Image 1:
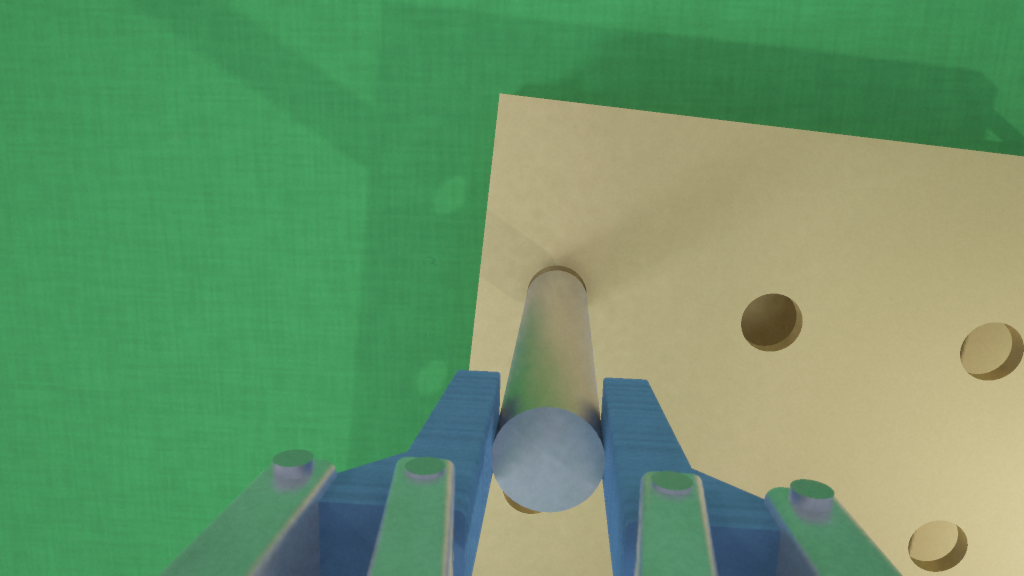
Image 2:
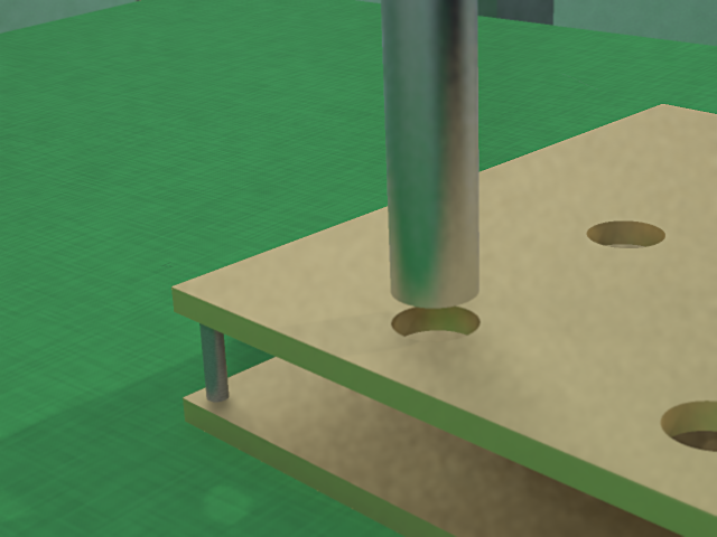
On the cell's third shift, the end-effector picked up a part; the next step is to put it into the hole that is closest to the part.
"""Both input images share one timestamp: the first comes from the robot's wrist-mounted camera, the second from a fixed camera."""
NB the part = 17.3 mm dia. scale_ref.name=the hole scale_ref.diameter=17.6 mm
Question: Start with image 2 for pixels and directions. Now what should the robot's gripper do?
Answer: It's lined up and straight, so slide it straight in.
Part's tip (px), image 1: (556, 300)
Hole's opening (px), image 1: (556, 294)
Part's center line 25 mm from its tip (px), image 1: (555, 323)
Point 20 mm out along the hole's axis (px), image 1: (556, 311)
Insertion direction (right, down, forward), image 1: [0.07, -0.22, 0.97]
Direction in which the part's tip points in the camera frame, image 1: [0.07, -0.22, 0.97]
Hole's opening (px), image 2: (435, 322)
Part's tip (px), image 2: (434, 289)
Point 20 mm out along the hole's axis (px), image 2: (433, 227)
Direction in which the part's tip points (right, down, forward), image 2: [0.04, 0.92, 0.38]
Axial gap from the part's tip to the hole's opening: 6.9 mm
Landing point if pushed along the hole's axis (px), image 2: (435, 322)
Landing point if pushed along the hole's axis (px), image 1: (556, 294)
